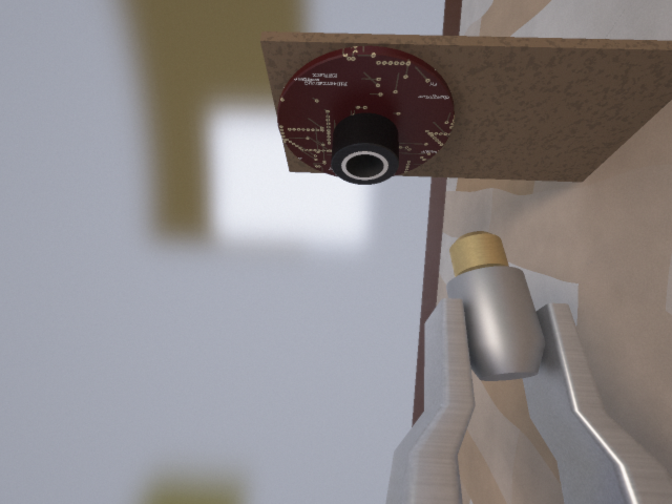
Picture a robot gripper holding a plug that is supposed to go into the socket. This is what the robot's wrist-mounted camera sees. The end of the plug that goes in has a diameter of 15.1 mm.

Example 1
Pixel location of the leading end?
(473, 240)
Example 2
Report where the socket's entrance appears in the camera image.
(364, 166)
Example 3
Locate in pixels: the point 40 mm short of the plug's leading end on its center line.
(507, 375)
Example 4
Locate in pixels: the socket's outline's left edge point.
(346, 168)
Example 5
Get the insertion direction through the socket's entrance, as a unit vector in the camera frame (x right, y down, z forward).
[0.05, -0.92, 0.39]
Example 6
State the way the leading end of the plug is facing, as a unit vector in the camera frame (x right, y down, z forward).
[-0.04, -0.88, 0.47]
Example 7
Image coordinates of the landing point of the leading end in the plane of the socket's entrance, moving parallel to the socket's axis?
(461, 134)
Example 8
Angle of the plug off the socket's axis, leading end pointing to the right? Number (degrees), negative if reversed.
-6
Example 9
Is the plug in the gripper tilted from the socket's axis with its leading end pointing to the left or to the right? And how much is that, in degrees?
left, 6°
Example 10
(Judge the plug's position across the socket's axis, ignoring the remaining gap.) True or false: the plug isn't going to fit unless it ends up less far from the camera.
False
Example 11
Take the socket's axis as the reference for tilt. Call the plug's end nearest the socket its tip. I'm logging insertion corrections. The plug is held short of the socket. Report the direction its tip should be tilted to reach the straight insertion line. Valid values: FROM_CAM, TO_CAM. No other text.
TO_CAM
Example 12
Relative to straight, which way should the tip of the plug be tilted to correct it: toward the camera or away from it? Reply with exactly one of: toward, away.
toward
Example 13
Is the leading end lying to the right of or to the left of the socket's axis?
right
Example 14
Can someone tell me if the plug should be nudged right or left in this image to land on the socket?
It should be nudged left.
